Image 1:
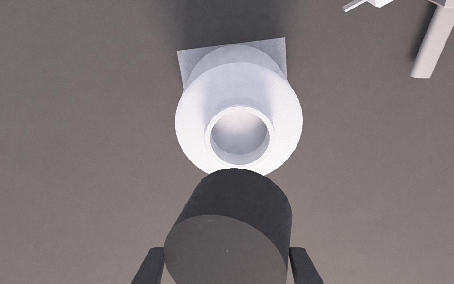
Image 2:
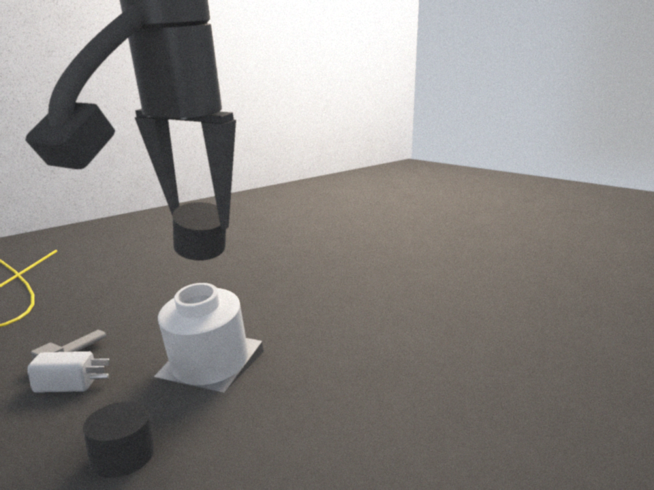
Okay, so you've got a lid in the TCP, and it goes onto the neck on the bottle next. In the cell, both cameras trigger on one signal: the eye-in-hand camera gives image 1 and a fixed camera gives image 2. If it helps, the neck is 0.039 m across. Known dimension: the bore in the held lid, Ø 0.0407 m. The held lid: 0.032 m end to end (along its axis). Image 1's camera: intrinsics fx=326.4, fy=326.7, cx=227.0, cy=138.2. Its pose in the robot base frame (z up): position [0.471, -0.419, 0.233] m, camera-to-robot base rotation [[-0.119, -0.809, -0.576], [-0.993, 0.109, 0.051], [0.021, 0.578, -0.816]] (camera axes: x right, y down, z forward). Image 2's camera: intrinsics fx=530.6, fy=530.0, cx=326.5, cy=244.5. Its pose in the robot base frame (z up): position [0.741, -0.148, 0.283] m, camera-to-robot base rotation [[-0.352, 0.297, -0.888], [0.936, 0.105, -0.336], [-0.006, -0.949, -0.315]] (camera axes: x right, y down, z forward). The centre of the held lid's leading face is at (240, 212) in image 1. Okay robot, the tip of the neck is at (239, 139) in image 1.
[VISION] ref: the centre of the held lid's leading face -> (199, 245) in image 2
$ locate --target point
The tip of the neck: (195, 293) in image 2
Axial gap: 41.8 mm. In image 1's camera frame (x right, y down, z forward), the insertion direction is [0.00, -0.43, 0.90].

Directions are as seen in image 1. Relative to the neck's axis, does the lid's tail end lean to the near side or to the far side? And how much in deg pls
1° to the near side

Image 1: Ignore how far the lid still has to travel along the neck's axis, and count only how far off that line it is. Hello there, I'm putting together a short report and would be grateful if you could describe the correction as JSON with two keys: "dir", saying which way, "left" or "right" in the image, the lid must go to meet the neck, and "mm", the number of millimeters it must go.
{"dir": "right", "mm": 2.1}

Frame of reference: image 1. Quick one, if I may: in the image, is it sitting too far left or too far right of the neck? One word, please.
left

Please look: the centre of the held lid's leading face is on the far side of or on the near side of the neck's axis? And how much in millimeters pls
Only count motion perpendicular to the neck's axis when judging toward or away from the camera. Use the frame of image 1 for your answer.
15.9 mm to the far side

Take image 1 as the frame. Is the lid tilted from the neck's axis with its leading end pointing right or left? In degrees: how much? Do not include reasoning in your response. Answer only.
14° right

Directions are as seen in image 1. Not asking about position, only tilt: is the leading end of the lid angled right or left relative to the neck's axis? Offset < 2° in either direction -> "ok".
right
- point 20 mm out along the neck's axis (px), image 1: (241, 156)
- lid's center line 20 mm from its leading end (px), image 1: (229, 243)
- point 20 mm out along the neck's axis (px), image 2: (191, 275)
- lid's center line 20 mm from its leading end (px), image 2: (199, 227)
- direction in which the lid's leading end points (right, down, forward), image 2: [-0.14, 0.82, 0.56]
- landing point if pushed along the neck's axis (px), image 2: (207, 285)
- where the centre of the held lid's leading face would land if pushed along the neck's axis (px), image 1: (237, 165)
